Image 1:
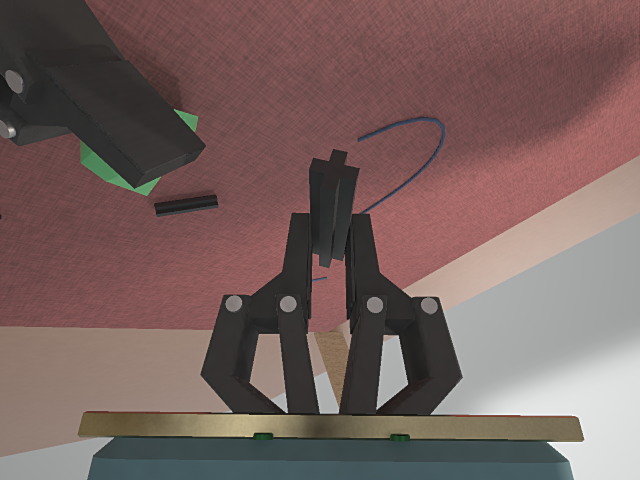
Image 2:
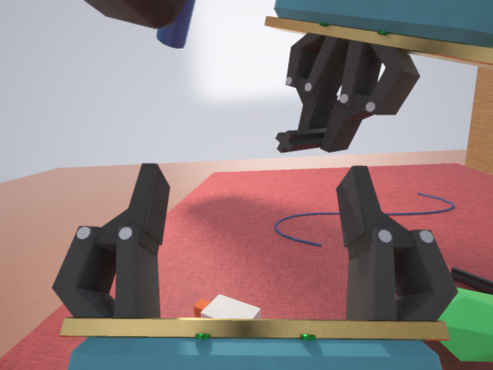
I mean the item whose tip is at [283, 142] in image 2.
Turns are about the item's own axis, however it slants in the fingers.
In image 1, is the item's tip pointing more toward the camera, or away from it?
Toward

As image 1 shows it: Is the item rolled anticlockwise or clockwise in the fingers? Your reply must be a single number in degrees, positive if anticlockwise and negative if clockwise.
-15

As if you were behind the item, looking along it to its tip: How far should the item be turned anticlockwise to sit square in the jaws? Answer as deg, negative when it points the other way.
-15

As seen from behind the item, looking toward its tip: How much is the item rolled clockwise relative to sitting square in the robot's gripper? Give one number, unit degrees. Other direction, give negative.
-15

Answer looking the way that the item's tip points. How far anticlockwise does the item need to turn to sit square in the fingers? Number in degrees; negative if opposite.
-15
